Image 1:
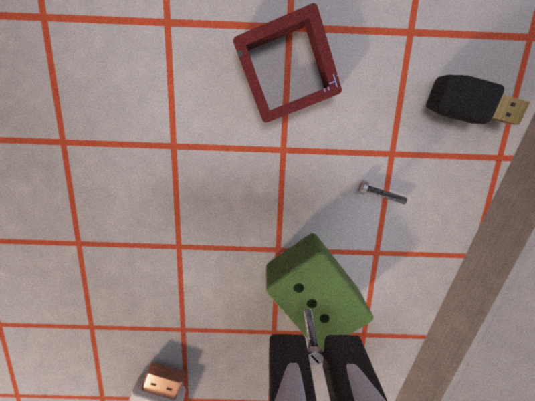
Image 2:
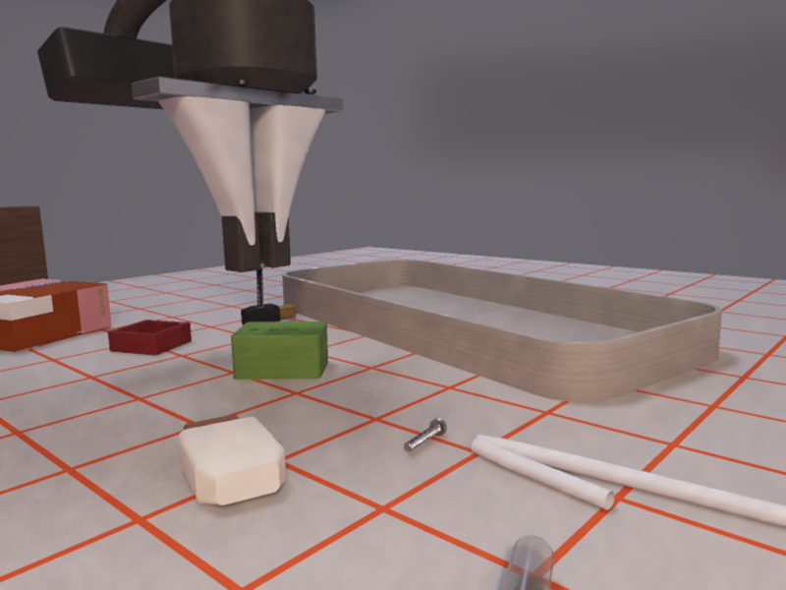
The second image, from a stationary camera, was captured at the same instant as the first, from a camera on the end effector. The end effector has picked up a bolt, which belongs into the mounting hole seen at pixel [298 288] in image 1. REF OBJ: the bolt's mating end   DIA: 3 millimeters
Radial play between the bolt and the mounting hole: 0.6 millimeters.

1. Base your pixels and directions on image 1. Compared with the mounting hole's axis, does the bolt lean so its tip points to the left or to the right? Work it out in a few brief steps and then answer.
Tip at (307, 311)
10 mm back along its center line: (310, 333)
If it were straight, that would be at (311, 331)
The difference has a component of 1.1 px to the left
At about 3.11 px/mm, that's 1.1 / 3.11 = 0.4 mm
Its tail end leans asin(0.4 / 10) = 2° that way, so its tip points to the right
Answer: Right

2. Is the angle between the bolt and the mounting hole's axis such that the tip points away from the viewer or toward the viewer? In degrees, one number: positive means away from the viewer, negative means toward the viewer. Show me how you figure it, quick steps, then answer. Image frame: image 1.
Tip at (307, 311)
10 mm back along its center line: (310, 333)
If it were straight, that would be at (311, 331)
The difference has a component of 1.8 px away from the viewer
At about 2.59 px/mm, that's 1.8 / 2.59 = 0.7 mm
Its tail end leans asin(0.7 / 10) = 4° that way, so its tip points toward the viewer
Answer: -4

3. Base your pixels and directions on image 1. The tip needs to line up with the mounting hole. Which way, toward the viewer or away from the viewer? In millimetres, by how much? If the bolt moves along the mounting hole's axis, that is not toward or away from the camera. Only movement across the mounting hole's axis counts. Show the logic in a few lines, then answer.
Image 1: tip at (307, 311), mounting hole at (298, 288)
Image 2: tip at (260, 306), mounting hole at (253, 329)
Let g be the gap along the axis, d the offset away from image 1's camera, and s the offset to the right in image 1
s ≈ 1.5 mm
In image 1 it looks 8.3 mm out along the axis: 0.55 g + 0.84 d - 0.01 s = 8.3
In image 2 it looks 9.8 mm out along the axis: 0.97 g - 0.15 d + 0.17 s = 9.8
Solving: g = 10.3 mm, d = 3.1 mm
Answer: 3.1 mm toward

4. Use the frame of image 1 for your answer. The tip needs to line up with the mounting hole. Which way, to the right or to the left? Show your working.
Tip at (307, 311), mounting hole at (298, 288)
Gap along the axis ≈ 10.3 mm
Pushed straight in, it lands at (303, 294)
Its miss has a component of 3.8 px to the right
Scale that way ≈ 2.6 px/mm
Offset = 3.8 / 2.6 = 1.5 mm
Answer: Left
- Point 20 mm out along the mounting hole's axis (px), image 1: (305, 323)
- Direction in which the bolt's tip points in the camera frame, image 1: [0.02, -0.35, 0.94]
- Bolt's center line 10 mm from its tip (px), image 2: (259, 284)
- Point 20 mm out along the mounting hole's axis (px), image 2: (251, 285)
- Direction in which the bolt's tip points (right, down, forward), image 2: [-0.03, 0.97, 0.24]
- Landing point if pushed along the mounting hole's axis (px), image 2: (261, 329)
